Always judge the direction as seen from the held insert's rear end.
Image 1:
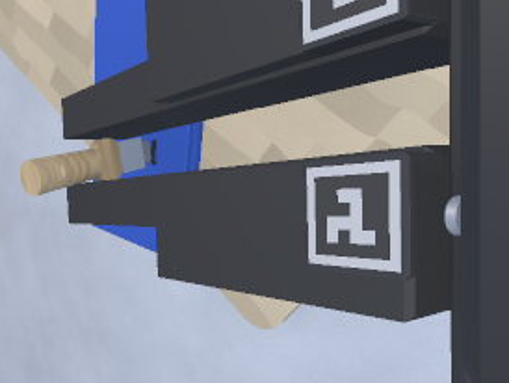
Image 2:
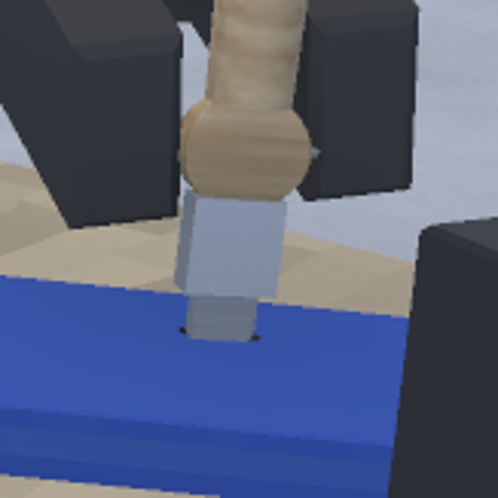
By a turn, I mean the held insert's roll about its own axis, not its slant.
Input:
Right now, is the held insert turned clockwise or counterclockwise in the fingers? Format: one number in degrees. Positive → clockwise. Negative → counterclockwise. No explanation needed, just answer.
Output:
0
